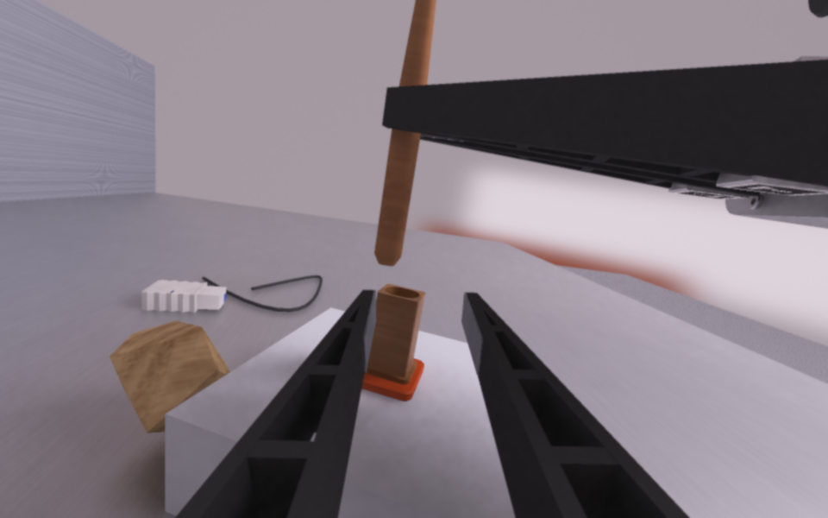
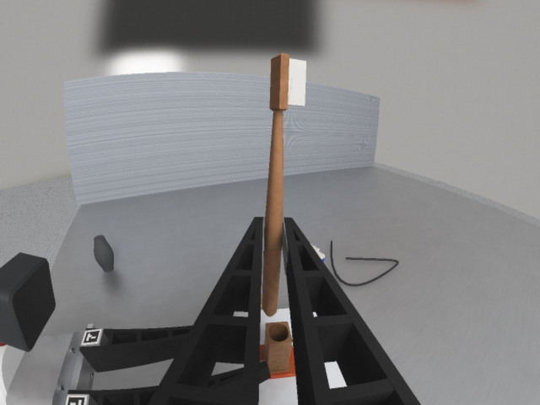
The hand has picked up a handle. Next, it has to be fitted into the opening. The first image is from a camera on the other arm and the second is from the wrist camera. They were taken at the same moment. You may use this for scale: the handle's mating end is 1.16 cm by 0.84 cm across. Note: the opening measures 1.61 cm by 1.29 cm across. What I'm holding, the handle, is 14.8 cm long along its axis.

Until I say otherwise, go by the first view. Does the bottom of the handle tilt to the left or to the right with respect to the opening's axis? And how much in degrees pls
0°
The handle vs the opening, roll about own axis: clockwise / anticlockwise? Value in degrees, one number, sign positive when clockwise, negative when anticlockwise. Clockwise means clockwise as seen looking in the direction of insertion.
-15
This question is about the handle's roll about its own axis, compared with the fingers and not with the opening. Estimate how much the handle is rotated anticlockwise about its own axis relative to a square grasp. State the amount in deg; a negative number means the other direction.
+21
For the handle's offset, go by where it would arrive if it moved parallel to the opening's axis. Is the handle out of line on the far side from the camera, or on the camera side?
On the camera side, 4 mm.
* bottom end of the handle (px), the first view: (386, 264)
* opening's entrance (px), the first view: (402, 292)
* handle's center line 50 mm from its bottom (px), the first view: (404, 142)
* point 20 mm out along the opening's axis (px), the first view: (409, 248)
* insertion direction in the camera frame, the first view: [-0.16, 0.96, 0.22]
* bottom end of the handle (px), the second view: (269, 312)
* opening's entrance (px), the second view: (278, 332)
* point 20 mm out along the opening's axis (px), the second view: (280, 312)
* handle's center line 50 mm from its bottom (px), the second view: (272, 250)
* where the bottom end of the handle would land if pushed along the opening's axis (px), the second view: (268, 324)
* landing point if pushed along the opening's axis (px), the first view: (382, 291)
